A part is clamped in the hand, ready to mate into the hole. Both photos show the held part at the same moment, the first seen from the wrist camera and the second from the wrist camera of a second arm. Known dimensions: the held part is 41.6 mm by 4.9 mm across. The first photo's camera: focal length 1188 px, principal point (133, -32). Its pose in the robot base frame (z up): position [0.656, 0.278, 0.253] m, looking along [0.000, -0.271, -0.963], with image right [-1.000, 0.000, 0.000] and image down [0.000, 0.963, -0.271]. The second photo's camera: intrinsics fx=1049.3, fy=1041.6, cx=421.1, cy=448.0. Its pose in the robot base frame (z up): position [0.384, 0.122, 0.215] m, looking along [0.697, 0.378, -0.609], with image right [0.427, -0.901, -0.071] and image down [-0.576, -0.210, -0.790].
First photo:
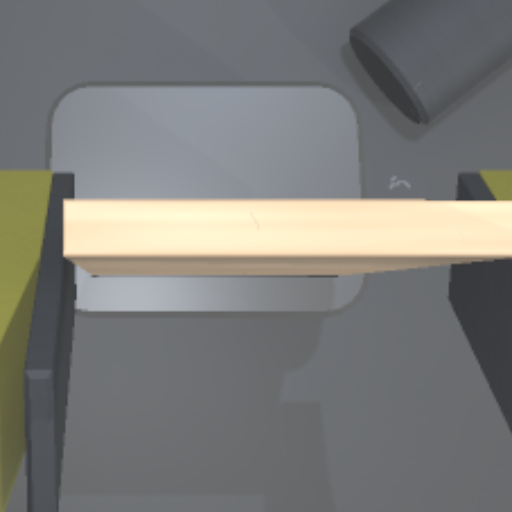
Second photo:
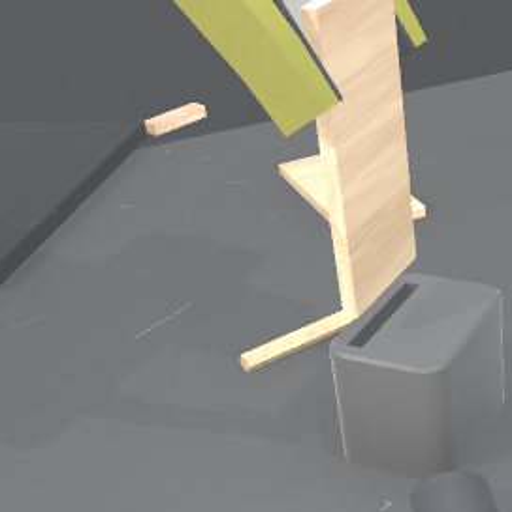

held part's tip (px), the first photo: (220, 259)
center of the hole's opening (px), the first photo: (214, 261)
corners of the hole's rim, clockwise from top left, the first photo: (91, 245), (336, 245), (338, 277), (91, 277)
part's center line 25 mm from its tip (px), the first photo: (233, 254)
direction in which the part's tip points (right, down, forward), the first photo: [0.00, 0.27, 0.96]
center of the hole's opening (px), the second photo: (384, 313)
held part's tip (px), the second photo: (381, 286)
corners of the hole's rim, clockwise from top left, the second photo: (405, 282), (420, 285), (361, 347), (346, 344)
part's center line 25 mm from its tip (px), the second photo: (373, 213)
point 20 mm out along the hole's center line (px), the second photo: (378, 258)
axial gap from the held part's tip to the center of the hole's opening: 10.3 mm
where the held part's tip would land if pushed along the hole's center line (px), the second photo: (384, 314)
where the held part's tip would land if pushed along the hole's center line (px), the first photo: (215, 261)
